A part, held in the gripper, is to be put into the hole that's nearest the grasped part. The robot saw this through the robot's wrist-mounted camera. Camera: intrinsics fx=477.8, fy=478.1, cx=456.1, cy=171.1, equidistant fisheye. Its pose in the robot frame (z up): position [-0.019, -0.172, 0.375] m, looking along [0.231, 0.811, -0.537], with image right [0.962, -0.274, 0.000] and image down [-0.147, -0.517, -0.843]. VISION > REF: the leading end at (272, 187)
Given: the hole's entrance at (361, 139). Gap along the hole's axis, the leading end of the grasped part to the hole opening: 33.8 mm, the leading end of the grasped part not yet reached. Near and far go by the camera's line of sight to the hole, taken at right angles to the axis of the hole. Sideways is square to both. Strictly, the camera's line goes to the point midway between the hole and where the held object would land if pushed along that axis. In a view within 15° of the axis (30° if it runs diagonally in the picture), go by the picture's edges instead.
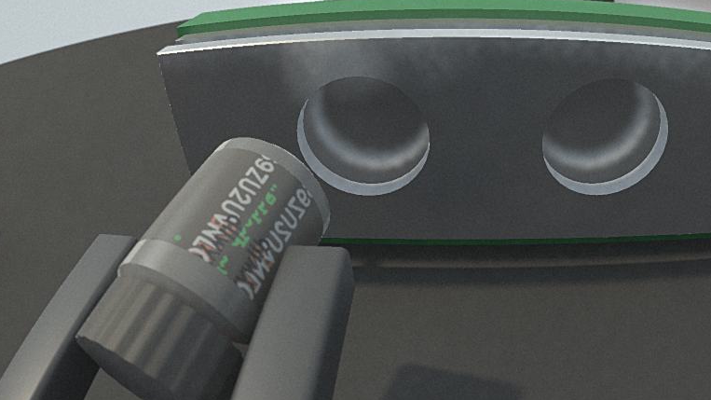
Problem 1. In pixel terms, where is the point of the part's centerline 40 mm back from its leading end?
(169, 344)

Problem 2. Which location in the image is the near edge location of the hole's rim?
(390, 84)

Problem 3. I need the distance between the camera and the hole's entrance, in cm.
13.0 cm

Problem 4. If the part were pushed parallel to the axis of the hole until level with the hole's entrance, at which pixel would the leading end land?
(312, 116)

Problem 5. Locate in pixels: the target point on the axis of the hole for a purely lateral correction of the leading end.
(335, 217)

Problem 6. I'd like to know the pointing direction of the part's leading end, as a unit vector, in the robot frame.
[0.47, 0.88, 0.12]

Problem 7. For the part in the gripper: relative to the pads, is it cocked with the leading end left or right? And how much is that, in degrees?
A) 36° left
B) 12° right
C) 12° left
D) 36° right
B

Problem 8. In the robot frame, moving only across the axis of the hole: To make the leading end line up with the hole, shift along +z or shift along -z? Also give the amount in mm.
-z, 7 mm

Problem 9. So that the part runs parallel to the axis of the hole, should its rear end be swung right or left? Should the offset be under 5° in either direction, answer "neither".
Right

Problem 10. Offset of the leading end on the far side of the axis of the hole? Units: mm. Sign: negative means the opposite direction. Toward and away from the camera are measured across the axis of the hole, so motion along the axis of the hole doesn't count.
0

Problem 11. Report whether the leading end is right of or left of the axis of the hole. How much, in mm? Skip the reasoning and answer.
Left, 15 mm

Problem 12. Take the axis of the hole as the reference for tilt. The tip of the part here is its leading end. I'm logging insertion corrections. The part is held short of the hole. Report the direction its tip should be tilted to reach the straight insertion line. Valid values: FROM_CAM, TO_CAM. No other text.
FROM_CAM

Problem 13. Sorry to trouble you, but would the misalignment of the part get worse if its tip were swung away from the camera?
No

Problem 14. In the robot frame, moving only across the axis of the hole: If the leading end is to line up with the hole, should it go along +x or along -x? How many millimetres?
+x, 12 mm
